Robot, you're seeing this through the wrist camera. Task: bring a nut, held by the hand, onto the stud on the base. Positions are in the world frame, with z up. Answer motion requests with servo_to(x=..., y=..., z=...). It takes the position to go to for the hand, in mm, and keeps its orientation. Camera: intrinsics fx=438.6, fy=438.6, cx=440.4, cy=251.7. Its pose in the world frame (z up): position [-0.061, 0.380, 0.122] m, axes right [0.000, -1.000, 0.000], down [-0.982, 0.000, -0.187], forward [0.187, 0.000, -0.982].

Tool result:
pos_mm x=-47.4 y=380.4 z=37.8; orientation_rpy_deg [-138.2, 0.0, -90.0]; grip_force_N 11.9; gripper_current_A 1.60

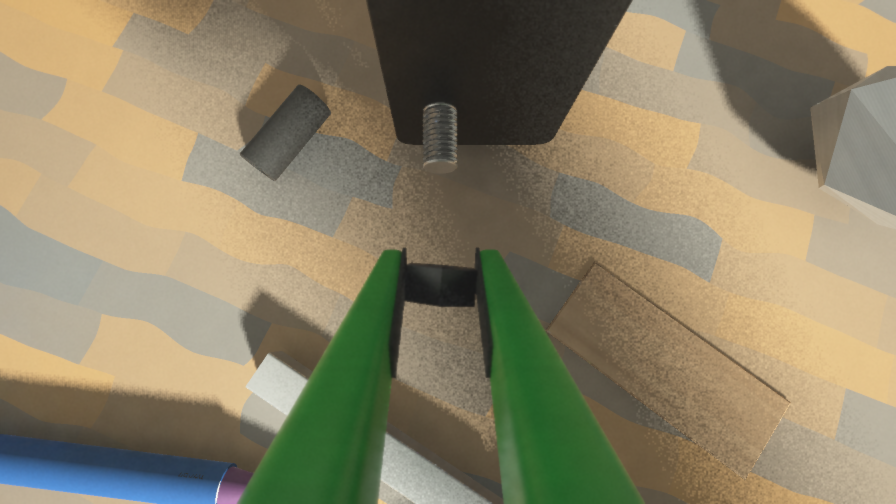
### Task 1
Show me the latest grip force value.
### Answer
11.9 N
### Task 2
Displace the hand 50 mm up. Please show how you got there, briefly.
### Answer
Now at x=-47.4 y=380.4 z=37.8
Move by x=0.0 y=0.0 z=50.0
x: -47.4 + 0.0 = -47.4
y: 380.4 + 0.0 = 380.4
z: 37.8 + 50.0 = 87.8
Answer: servo_to(x=-47.4, y=380.4, z=87.8)
